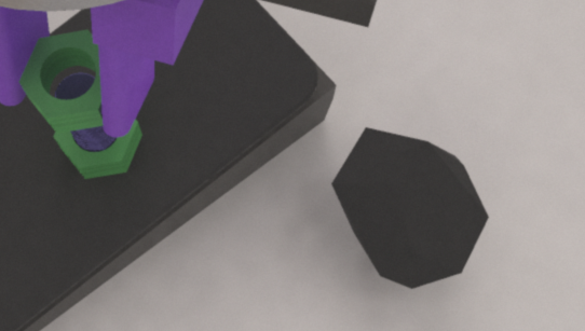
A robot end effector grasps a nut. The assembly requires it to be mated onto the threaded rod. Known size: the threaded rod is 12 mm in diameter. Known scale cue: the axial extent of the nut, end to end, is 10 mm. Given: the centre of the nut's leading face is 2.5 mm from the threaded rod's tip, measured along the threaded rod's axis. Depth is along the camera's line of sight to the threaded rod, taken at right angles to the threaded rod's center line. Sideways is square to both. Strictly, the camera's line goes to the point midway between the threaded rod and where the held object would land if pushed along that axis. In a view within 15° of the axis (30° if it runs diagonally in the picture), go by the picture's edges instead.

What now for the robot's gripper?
It's lined up and straight, so push it straight on.
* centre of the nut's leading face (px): (76, 90)
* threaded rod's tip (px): (79, 95)
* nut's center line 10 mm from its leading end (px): (68, 73)
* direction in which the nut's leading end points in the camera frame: [0.12, 0.26, 0.96]
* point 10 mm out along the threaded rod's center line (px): (70, 78)
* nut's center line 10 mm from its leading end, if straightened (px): (68, 73)
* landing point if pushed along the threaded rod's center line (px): (78, 95)
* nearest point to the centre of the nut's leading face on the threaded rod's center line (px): (77, 91)
